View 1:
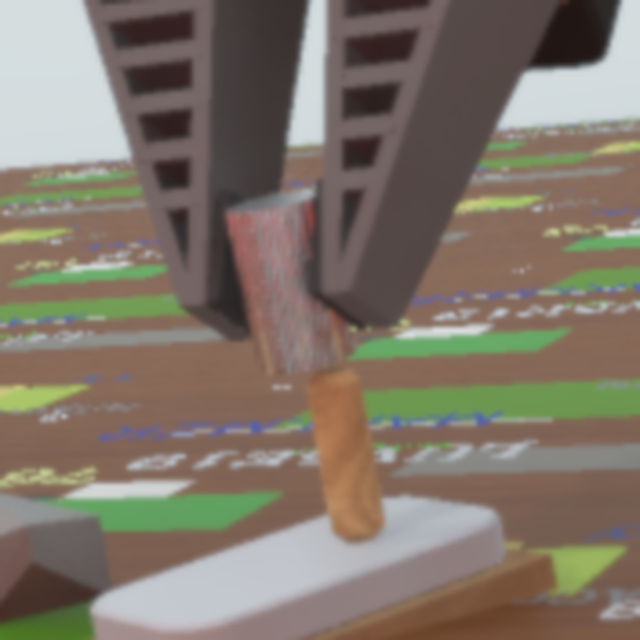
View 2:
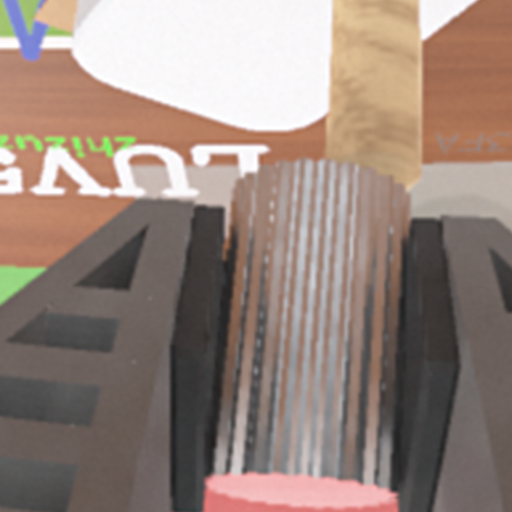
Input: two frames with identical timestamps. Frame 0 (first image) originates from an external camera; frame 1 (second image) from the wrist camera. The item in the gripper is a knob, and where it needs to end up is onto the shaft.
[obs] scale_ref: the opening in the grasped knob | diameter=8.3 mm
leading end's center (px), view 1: (307, 360)
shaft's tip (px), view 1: (330, 370)
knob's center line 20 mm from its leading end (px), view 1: (278, 227)
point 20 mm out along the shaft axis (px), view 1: (306, 235)
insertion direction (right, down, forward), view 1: [0.18, 0.98, 0.09]
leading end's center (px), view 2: (322, 196)
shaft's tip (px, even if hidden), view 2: (372, 191)
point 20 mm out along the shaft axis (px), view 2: (366, 430)
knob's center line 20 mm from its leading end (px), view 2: (303, 442)
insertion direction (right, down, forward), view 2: [0.05, -0.81, 0.59]
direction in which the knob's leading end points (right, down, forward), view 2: [0.08, -0.82, 0.57]
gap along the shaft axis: 1 mm
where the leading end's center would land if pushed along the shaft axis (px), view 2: (322, 181)
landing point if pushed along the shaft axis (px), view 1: (309, 370)
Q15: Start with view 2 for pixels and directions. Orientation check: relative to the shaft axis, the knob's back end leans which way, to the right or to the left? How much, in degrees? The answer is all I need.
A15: left, 2°
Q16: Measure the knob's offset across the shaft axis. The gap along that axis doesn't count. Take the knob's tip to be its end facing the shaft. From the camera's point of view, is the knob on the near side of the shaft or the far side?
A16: The near side.
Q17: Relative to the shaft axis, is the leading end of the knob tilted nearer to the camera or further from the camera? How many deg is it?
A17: nearer, 1°
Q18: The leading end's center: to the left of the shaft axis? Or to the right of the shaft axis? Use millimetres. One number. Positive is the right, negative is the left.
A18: -4
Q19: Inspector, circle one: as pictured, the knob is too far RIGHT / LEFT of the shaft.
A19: Left
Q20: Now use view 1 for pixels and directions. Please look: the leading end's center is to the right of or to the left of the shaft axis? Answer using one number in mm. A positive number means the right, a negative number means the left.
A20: -3
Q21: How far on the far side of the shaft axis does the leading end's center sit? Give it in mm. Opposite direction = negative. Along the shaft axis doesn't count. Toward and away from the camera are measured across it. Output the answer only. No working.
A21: 3
